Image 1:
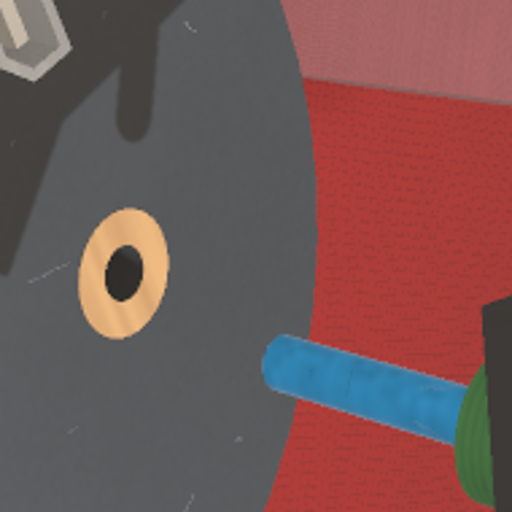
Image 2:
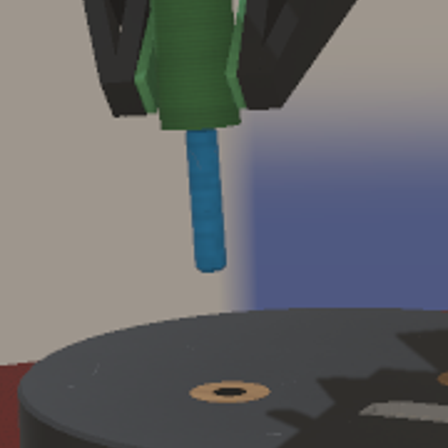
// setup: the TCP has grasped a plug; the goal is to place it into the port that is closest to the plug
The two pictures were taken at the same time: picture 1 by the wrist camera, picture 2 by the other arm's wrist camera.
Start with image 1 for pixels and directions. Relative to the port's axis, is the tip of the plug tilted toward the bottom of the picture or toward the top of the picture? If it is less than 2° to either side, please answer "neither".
neither

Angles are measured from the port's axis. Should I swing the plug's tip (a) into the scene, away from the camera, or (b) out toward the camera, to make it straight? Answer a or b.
a

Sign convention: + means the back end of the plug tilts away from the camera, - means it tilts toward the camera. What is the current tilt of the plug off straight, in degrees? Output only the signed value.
+3
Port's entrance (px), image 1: [124, 273]
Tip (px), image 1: [273, 360]
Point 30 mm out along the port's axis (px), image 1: [456, 353]
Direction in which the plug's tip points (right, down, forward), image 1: [-0.68, -0.06, 0.73]
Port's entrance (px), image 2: [229, 392]
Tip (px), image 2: [211, 270]
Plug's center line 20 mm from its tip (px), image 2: [199, 109]
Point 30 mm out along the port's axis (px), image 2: [224, 151]
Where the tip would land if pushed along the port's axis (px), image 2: [214, 386]
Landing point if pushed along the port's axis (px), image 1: [122, 320]
